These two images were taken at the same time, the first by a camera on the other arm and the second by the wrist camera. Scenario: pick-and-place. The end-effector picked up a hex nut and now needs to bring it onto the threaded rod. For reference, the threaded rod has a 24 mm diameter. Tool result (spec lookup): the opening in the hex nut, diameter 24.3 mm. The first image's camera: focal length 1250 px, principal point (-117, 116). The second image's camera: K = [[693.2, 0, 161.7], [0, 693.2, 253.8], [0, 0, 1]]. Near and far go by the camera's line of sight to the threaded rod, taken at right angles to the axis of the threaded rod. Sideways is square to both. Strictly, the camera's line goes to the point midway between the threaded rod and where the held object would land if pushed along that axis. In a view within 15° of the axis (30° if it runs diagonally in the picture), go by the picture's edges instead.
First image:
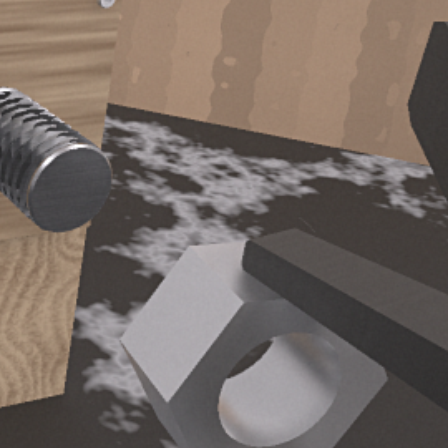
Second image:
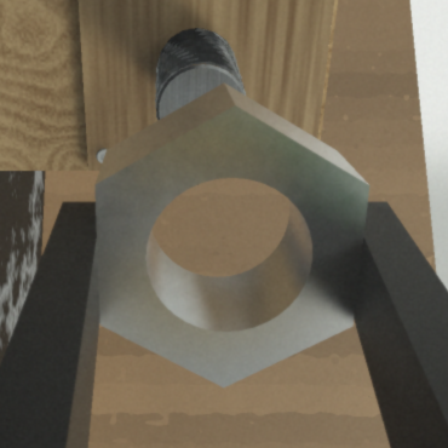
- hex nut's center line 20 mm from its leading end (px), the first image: (279, 389)
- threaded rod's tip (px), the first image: (72, 189)
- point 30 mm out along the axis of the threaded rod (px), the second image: (208, 157)
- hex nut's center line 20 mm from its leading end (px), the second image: (228, 257)
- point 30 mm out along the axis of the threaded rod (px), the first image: (144, 248)
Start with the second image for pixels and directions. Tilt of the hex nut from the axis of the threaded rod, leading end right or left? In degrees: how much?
left, 1°
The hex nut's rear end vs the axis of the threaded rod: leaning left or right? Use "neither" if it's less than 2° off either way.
neither
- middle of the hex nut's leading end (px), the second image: (219, 212)
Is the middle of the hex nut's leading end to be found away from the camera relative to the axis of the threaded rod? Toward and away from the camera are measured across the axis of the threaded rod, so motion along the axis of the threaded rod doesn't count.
no
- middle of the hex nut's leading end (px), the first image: (224, 329)
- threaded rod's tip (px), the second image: (201, 110)
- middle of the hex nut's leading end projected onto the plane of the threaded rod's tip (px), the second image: (202, 96)
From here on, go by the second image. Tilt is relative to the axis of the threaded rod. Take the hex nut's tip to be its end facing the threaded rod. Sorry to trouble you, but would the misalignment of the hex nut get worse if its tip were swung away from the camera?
Yes
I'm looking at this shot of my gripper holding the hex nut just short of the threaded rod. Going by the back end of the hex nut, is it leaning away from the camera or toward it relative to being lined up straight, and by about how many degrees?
Toward the camera, 9°
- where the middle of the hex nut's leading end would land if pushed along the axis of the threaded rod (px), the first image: (58, 191)
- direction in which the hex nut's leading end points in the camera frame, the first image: [-0.25, -0.39, 0.89]
